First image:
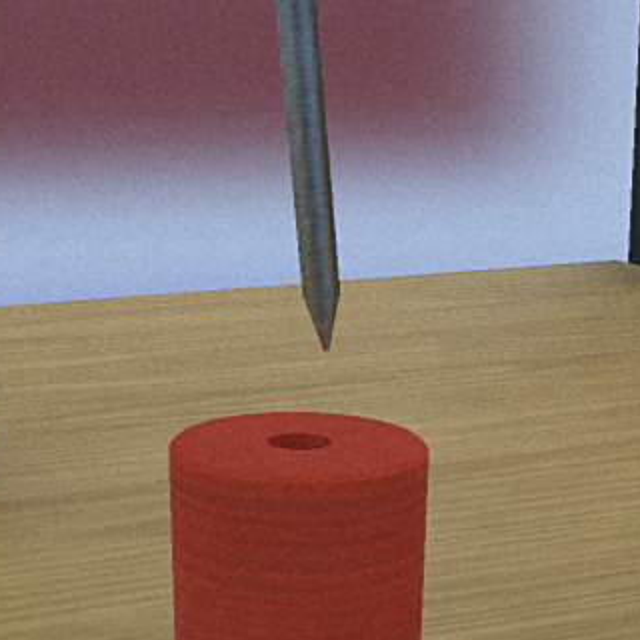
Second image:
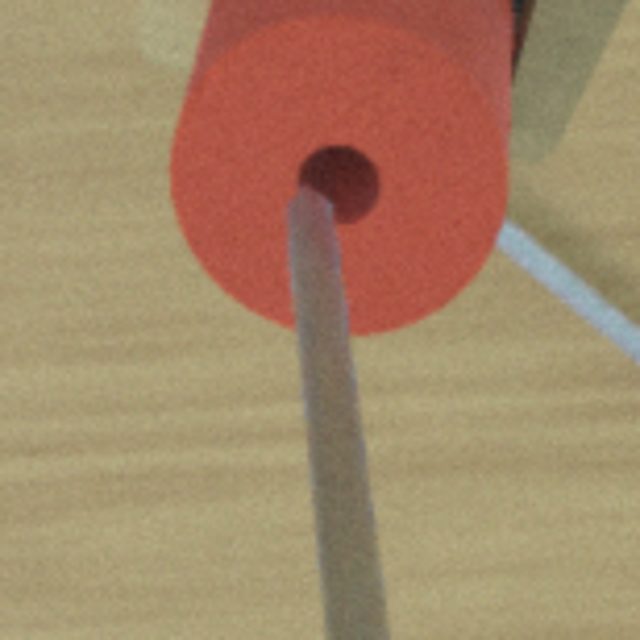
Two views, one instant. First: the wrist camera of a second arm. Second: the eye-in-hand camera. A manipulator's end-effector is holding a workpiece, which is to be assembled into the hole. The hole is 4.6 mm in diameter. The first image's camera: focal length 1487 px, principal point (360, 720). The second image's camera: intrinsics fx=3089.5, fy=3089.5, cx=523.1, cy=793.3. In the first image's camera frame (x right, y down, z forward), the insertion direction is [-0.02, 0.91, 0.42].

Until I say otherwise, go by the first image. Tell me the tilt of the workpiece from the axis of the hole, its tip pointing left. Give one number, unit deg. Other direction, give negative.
-6

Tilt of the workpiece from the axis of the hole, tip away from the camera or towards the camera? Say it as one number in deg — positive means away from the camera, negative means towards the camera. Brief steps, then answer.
If it were straight, the workpiece would be seen about 79° from end-on
It's seen about 76° from end-on
Its back end leans 79 - 76 = 3° towards the camera, so its tip points away from the camera
=> 3

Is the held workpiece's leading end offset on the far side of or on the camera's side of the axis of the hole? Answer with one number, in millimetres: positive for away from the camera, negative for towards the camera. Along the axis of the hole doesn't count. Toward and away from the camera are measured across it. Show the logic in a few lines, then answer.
The first image: tip at (326, 350), hole at (299, 441)
The second image: tip at (306, 188), hole at (338, 185)
Let g be the gap along the axis, d the offset away from the first image's camera, and s the offset to the right in the first image
s ≈ 1.8 mm
In the first image it looks 6.0 mm out along the axis: 0.97 g + 0.25 d = 6.0
In the second image it looks 0.4 mm out along the axis: 0.38 g + 0.92 d - 0.07 s = 0.4
Solving: g = 6.8 mm, d = -2.2 mm
=> -2.2
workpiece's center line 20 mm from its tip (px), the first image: (298, 24)
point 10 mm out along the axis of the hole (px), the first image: (300, 296)
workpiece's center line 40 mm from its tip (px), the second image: (347, 544)
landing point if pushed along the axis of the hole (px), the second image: (314, 139)
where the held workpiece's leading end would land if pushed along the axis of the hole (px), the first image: (325, 449)

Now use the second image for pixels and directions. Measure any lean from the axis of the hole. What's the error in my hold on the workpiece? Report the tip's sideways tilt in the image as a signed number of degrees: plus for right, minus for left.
-6°
